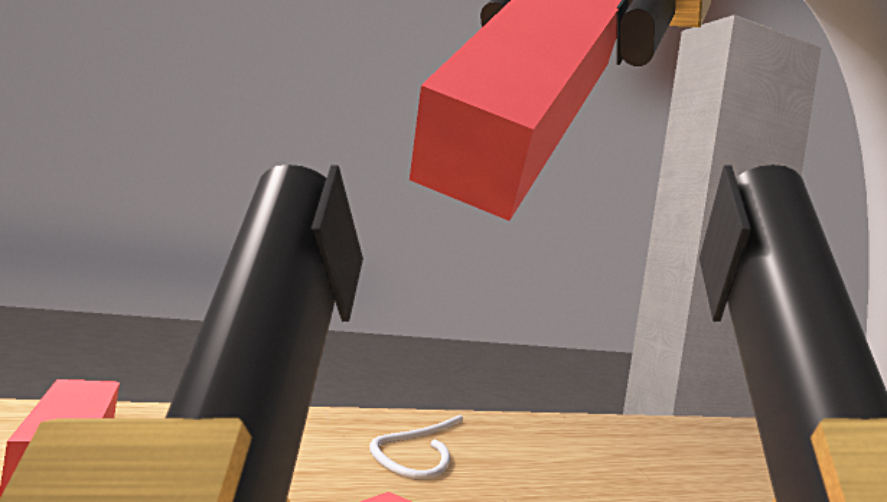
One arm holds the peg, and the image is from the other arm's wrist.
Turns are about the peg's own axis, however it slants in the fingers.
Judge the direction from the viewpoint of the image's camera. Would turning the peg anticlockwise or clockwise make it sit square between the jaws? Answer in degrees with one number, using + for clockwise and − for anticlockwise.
-18
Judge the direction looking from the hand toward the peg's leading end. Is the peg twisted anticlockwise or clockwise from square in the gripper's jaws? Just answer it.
anticlockwise
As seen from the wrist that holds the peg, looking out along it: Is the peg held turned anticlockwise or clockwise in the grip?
anticlockwise
